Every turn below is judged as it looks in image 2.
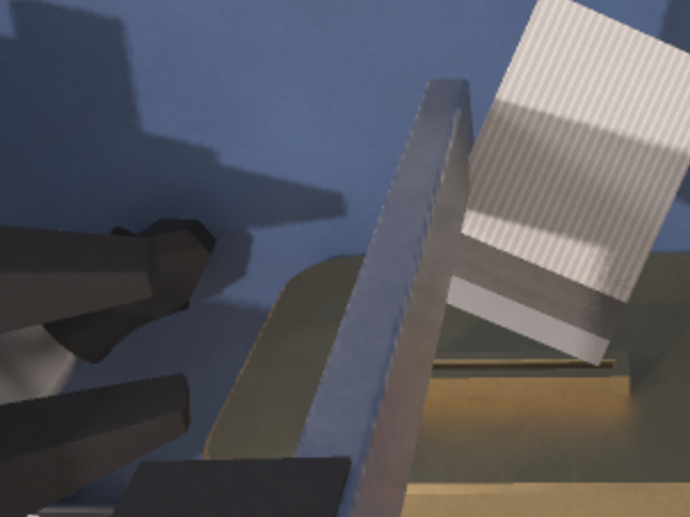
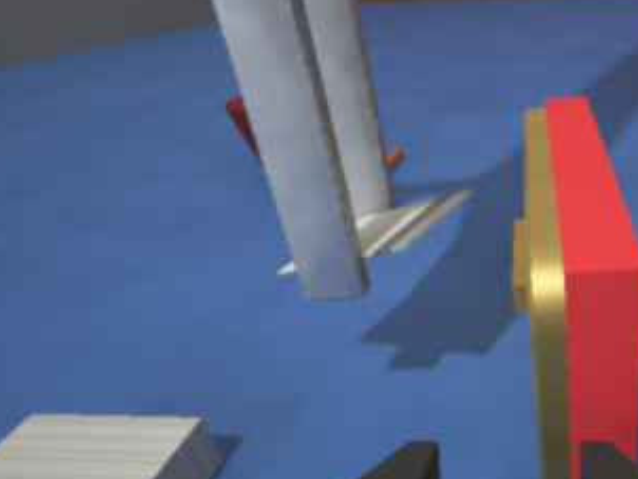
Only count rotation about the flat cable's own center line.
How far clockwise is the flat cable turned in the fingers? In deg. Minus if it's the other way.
5
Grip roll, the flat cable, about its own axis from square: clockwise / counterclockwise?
Clockwise
